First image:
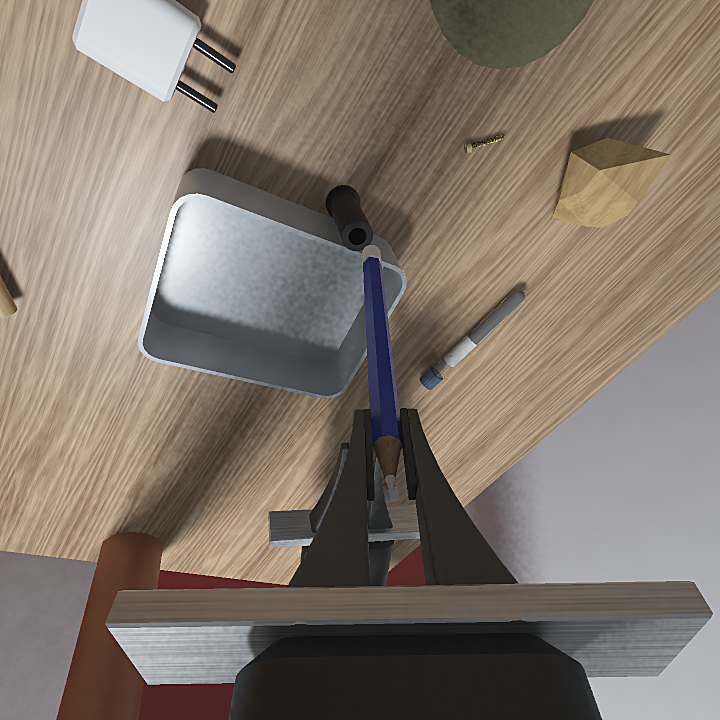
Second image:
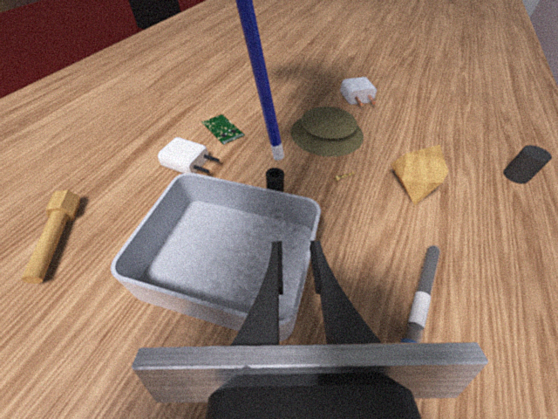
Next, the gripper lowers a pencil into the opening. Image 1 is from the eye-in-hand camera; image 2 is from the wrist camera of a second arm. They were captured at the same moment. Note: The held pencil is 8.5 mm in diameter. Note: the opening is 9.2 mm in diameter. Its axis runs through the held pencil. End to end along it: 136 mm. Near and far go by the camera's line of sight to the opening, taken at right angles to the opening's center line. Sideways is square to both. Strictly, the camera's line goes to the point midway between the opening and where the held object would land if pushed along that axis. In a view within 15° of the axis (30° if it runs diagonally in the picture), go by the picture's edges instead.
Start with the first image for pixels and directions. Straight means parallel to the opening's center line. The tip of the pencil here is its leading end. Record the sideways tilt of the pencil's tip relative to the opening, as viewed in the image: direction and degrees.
Right, 8°
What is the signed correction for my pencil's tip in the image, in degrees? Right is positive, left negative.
-8°
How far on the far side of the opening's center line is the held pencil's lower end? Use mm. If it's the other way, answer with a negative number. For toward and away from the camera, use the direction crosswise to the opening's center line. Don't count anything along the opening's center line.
1.6
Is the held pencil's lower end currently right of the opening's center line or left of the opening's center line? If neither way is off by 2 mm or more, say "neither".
right
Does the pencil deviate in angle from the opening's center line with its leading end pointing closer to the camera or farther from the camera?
farther
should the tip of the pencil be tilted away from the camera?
no
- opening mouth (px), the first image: [357, 236]
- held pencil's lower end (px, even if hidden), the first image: [371, 252]
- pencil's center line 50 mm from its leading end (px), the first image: [375, 305]
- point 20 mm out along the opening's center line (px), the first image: [365, 254]
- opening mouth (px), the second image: [274, 174]
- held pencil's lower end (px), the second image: [279, 157]
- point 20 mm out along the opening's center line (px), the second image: [274, 155]
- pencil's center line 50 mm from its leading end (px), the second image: [265, 97]
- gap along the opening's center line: 17.5 mm
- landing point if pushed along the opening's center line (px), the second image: [278, 173]
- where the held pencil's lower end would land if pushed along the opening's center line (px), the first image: [364, 236]
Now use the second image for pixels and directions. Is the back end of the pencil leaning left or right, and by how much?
Left, 10°
